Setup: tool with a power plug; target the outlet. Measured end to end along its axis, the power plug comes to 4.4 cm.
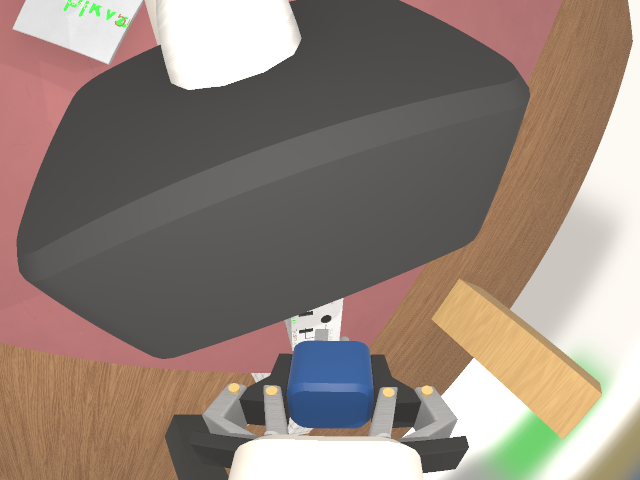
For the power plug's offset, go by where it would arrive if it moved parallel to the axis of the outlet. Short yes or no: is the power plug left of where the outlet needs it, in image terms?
No

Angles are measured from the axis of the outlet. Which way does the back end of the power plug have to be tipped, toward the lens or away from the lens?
Away from the lens

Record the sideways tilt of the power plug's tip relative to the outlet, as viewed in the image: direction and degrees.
Right, 15.7°

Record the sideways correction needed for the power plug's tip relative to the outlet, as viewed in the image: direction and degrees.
Left, 15.7°

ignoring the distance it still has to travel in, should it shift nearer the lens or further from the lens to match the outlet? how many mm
nearer the lens, 2 mm
